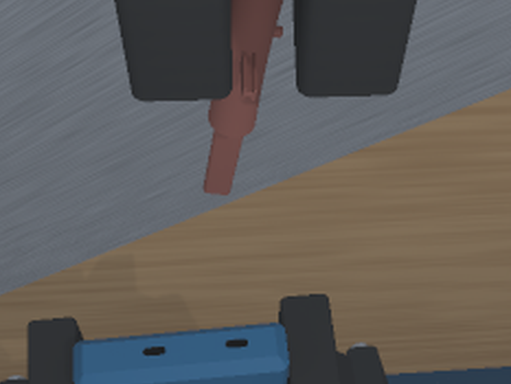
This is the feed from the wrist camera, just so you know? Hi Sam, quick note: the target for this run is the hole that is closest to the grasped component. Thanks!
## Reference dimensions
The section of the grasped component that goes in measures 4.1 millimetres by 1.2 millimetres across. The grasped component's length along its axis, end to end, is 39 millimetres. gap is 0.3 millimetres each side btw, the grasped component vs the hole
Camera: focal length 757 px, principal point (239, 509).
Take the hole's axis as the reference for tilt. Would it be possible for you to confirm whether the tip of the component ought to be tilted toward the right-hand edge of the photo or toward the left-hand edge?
It ought to be tilted toward the right-hand edge.
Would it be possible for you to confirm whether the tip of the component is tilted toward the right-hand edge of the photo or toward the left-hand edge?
It is tilted toward the left-hand edge.
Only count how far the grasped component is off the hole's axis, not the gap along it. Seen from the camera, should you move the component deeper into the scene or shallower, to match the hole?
Deeper
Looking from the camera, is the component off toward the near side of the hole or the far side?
Near side
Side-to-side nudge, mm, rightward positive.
2.0 mm
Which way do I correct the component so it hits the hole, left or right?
right
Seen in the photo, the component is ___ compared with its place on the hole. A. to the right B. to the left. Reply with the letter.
B
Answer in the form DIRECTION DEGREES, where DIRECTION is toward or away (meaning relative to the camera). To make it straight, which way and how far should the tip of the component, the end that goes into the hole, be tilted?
toward 3
